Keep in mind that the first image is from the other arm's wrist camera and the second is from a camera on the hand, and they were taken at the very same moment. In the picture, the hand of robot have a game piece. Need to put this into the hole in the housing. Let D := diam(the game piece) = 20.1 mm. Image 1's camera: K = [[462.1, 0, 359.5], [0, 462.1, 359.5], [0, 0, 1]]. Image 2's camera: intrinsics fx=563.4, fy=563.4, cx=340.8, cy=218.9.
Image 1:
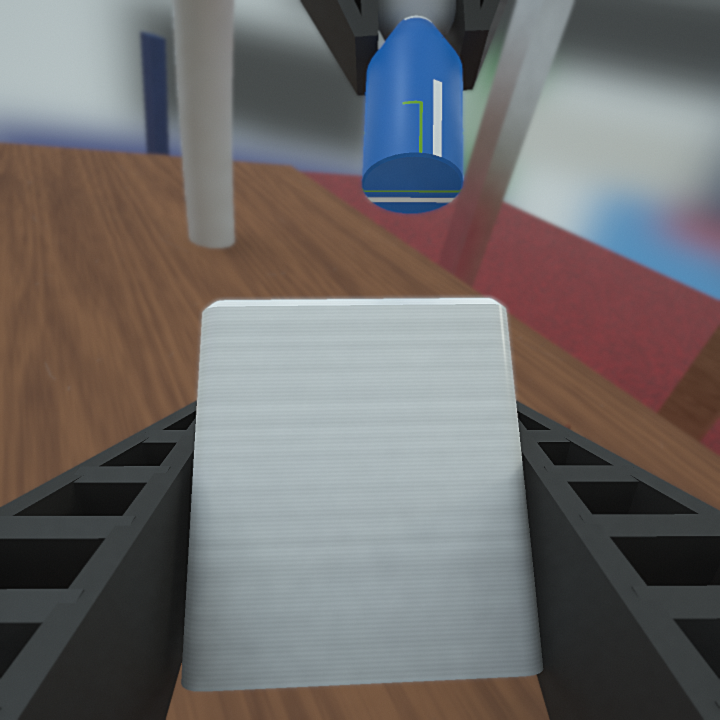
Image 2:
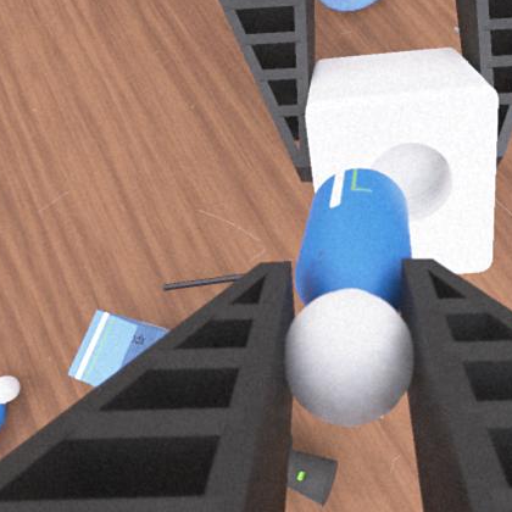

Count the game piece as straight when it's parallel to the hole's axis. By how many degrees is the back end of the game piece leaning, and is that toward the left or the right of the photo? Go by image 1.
4°, toward the right.

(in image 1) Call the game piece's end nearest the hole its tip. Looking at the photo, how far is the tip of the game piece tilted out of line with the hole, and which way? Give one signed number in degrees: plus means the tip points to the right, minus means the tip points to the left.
-4°

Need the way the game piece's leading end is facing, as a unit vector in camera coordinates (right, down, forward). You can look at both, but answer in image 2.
[0.06, -0.46, 0.89]

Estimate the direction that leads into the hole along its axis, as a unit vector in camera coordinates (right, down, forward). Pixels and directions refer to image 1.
[0.03, 0.97, -0.23]

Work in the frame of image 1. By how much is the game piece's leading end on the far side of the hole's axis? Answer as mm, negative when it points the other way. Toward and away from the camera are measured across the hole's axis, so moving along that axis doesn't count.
-6.1

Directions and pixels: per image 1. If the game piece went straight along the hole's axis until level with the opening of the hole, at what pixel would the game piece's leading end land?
[419, 326]

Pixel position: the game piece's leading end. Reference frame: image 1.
[411, 188]

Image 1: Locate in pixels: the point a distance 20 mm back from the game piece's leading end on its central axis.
[413, 102]

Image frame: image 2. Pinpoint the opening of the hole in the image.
[409, 183]

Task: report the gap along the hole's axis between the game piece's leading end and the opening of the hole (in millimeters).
28.6 mm

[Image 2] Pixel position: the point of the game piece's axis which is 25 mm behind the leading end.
[354, 277]

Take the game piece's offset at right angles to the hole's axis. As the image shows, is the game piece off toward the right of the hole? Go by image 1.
Yes

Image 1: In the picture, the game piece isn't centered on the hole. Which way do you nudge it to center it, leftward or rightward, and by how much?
Leftward, 14.0 mm

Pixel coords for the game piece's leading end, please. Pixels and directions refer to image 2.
[359, 211]

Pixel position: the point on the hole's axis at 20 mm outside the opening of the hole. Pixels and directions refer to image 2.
[419, 219]

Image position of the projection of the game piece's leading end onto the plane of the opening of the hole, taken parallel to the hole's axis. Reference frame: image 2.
[355, 161]

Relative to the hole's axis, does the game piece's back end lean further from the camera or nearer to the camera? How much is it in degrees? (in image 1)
0°

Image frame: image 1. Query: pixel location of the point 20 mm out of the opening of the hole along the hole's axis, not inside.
[344, 246]

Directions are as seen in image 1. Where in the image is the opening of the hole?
[346, 338]

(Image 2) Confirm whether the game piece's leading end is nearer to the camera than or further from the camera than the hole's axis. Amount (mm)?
Nearer, 8.9 mm

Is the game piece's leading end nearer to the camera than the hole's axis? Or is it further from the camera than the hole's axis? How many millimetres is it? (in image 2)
Nearer, 8.9 mm
